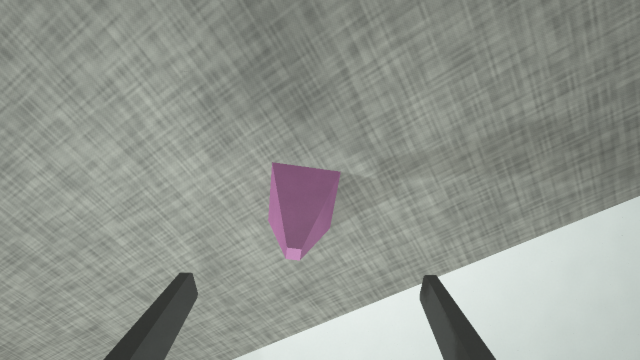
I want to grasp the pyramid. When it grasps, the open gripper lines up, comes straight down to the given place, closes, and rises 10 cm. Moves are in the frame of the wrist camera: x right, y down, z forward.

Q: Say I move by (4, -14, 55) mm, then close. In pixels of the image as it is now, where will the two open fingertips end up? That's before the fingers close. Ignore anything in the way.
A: (241, 229) and (395, 231)

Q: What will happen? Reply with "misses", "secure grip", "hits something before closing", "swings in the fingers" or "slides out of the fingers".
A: secure grip

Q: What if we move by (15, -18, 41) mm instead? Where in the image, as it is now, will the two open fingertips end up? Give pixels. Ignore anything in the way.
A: (252, 228) and (419, 230)

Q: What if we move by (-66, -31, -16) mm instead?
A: (10, 222) and (272, 225)
